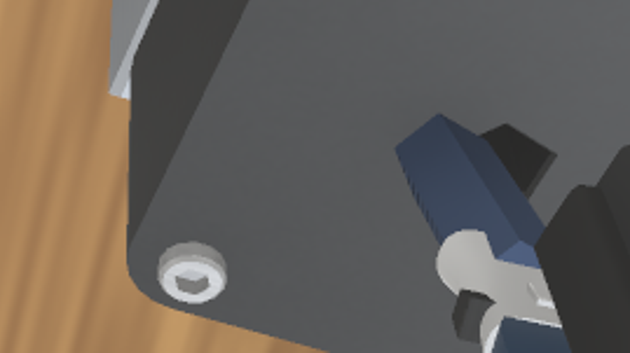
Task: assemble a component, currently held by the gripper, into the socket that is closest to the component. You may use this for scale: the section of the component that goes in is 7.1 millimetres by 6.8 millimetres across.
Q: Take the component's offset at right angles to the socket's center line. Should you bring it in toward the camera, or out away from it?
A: Out away from it
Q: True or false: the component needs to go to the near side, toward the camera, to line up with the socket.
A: False
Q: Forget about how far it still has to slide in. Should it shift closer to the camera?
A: No
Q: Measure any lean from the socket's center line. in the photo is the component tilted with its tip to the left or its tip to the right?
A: left
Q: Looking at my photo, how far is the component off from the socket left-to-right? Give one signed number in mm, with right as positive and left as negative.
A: -4.3 mm
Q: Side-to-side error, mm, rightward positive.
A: -4.3 mm
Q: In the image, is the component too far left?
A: Yes
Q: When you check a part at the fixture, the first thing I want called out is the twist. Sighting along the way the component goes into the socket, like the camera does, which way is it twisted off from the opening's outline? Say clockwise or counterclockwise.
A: counterclockwise
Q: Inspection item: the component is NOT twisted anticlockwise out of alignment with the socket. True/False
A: False
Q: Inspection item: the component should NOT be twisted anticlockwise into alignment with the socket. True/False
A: True
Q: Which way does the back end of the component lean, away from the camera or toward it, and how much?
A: Toward the camera, 16 degrees.
